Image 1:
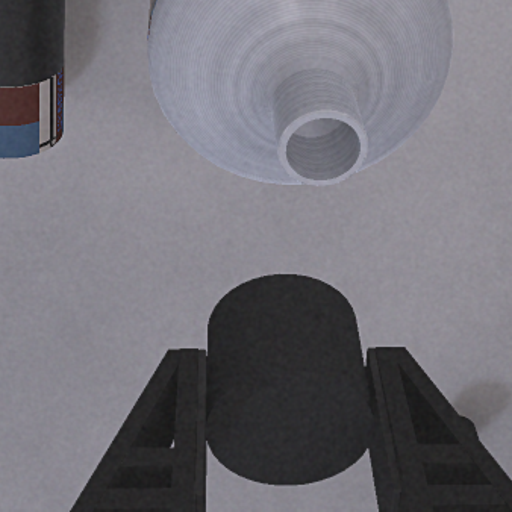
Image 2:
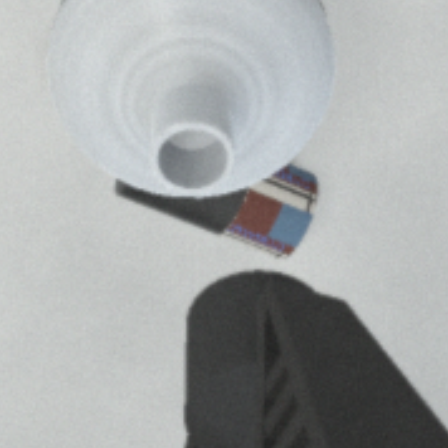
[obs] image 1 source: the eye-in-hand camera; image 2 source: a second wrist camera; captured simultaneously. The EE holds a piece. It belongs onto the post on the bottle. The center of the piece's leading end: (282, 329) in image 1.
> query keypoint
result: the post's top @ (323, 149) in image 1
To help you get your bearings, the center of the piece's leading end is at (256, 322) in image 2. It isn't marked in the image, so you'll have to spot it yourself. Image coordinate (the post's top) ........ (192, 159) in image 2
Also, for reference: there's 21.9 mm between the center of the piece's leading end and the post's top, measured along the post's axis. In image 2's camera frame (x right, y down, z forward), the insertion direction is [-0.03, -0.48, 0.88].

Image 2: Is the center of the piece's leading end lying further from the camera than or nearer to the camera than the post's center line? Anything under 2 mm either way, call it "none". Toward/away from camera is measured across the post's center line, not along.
Further
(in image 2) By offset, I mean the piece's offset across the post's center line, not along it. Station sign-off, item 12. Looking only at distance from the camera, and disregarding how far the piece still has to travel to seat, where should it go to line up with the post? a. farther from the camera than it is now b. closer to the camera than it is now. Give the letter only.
b
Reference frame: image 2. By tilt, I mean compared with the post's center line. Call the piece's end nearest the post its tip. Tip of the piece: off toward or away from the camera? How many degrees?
Toward, 1.9°
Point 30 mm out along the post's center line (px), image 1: (359, 303)
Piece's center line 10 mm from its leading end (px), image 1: (287, 393)
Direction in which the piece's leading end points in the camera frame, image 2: [-0.01, -0.51, 0.86]
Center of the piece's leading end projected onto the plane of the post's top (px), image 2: (246, 220)
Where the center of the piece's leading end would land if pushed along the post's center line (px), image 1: (267, 217)
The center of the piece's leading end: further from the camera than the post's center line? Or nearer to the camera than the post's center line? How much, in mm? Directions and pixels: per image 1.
10 mm further
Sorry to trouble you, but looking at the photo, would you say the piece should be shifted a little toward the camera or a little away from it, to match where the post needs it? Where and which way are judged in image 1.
toward
